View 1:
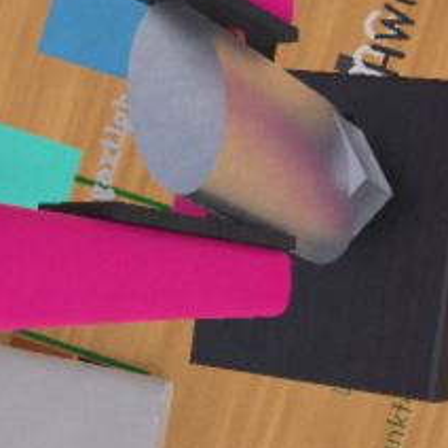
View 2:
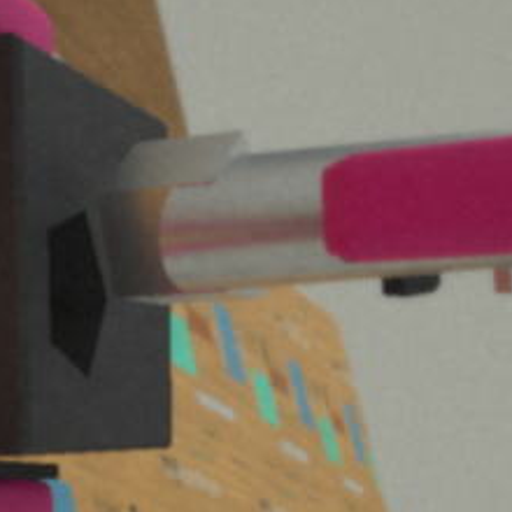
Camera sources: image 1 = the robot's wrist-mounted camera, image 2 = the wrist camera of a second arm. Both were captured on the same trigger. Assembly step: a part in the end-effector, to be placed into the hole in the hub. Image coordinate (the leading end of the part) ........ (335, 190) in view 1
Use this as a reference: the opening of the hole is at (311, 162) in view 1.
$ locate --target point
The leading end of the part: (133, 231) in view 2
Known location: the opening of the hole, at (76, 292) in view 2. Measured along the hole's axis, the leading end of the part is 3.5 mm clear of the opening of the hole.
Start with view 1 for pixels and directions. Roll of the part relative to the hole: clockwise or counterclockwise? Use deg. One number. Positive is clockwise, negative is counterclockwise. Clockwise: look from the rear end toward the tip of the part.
-18
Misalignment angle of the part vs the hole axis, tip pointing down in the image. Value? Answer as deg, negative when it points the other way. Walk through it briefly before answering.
Tip at (335, 190)
30 mm back along its center line: (210, 116)
If it were straight, that would be at (203, 151)
The difference has a component of 35.6 px up in the image
At about 12.19 px/mm, that's 35.6 / 12.19 = 2.9 mm
Its rear end leans asin(2.9 / 30) = 6° that way, so its tip points down in the image
=> 6
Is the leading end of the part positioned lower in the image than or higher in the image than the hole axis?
Lower
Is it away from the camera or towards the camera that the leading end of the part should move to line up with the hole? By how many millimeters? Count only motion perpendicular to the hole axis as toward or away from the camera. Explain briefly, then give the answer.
View 1: tip at (335, 190), hole at (311, 162)
View 2: tip at (133, 231), hole at (76, 292)
Let g be the gap along the axis, d the offset away from view 1's camera, and s the offset downward in view 1
s ≈ 2.0 mm
In view 1 it looks -3.2 mm out along the axis: 0.4 g + 0.92 d - 0.02 s = -3.2
In view 2 it looks 4.4 mm out along the axis: 0.93 g - 0.1 d + 0.35 s = 4.4
Solving: g = 3.4 mm, d = -4.9 mm
=> 4.9 mm away
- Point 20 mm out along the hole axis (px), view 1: (230, 136)
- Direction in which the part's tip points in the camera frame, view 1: [0.38, 0.09, 0.92]
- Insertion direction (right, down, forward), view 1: [0.40, -0.01, 0.92]
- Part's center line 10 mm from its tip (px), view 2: (260, 219)
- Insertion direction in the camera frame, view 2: [-0.93, 0.00, 0.38]
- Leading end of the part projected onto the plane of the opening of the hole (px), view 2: (89, 234)
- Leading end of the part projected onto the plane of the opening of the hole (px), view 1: (347, 193)
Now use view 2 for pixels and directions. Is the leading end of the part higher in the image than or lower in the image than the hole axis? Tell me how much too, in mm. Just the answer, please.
4.2 mm higher
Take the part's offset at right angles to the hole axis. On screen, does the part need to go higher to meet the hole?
No
